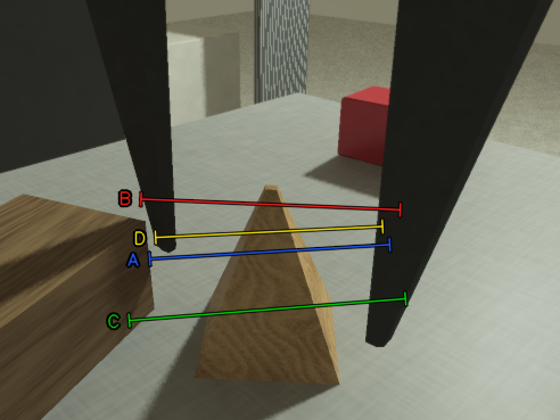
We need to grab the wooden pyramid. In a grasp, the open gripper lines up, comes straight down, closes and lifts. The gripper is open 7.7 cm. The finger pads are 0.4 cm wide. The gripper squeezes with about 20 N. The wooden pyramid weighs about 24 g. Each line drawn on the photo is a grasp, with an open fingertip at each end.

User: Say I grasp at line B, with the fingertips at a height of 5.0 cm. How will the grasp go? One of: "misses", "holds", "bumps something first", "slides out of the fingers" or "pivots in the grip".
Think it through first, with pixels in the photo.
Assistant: Open fingertips: (141, 199) and (400, 209)
Way in: clear.
The fingers overlap it by 0.5 cm from their tips.
Width at the pads: 0.7 cm
Once gripped, the pads press on it about 20° from head-on.
Weight: about 24 g
Center of mass: (269, 299), 0.1 cm horizontally from the middle of where it's gripped
The pads can hold that.
Answer: holds
